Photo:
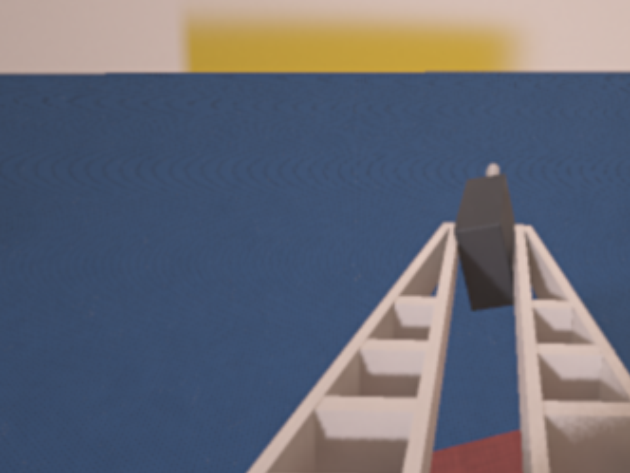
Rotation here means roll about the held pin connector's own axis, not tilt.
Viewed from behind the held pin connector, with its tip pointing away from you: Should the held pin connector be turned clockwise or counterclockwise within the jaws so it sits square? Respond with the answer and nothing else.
Clockwise
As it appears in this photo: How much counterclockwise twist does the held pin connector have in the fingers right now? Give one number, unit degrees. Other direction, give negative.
+14
